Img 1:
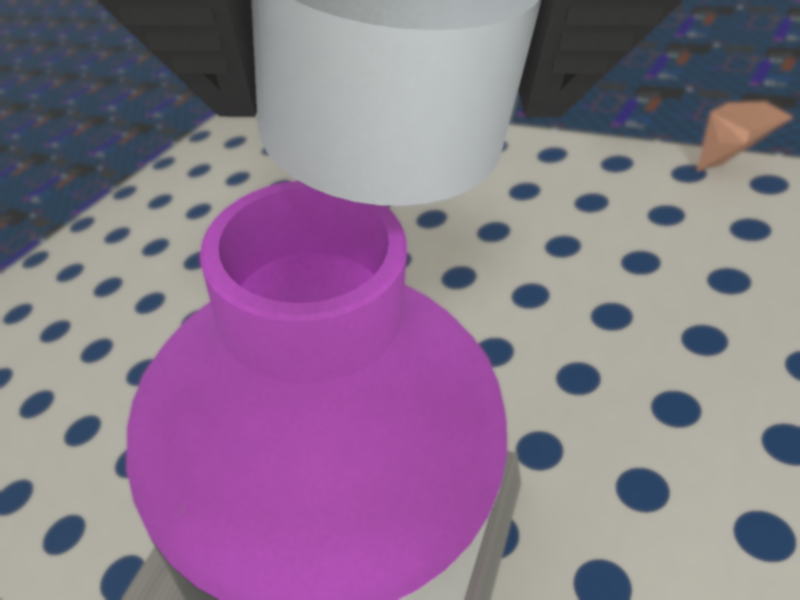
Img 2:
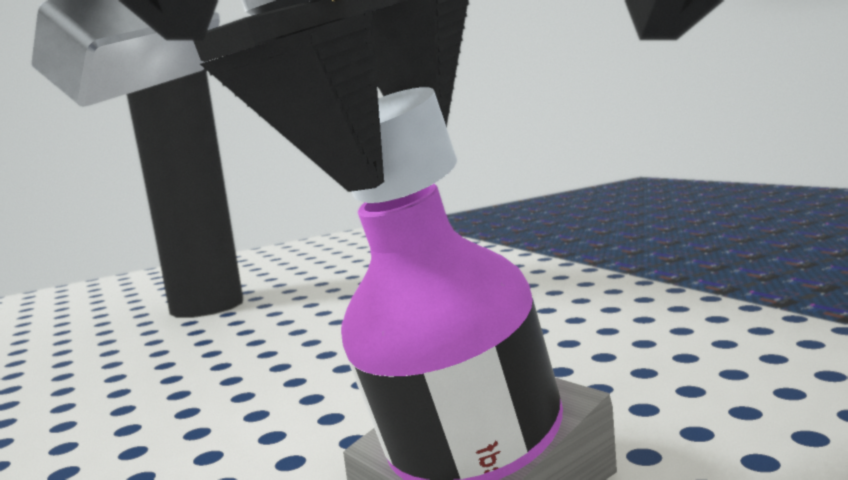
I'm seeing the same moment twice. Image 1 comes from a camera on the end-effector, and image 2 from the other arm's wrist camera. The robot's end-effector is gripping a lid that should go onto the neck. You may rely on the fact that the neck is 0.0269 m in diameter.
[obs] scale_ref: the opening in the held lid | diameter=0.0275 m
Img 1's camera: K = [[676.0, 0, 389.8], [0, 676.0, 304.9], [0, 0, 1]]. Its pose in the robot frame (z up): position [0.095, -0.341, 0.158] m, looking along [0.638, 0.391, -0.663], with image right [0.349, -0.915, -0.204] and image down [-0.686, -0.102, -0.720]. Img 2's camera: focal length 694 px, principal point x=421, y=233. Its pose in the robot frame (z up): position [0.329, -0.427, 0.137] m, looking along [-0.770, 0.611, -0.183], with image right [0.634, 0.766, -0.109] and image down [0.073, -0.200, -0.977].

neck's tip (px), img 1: x=304, y=240
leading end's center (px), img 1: x=381, y=129
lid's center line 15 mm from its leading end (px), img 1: x=393, y=17
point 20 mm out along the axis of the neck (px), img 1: x=291, y=103
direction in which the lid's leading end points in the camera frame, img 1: [-0.10, 0.67, 0.74]
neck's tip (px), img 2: x=397, y=197
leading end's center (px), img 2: x=405, y=177
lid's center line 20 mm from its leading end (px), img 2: x=381, y=114
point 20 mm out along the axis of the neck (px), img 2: x=377, y=138
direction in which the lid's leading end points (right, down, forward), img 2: [0.33, 0.86, 0.38]
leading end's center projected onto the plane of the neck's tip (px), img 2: x=414, y=206
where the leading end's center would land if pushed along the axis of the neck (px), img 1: x=380, y=185
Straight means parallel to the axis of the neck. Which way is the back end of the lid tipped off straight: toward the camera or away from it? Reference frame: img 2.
The back end is tipped toward the camera.
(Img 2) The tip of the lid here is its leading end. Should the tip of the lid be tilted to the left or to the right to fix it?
The tip should be tilted to the left.
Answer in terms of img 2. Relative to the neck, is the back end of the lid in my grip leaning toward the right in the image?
No
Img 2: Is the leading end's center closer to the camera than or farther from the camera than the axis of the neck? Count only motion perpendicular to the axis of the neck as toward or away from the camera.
closer
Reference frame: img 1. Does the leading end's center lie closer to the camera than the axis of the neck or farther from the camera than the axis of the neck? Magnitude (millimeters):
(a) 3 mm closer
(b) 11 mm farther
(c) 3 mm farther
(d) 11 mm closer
b
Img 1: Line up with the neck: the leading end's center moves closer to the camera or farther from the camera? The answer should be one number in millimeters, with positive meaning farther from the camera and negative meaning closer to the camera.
-11
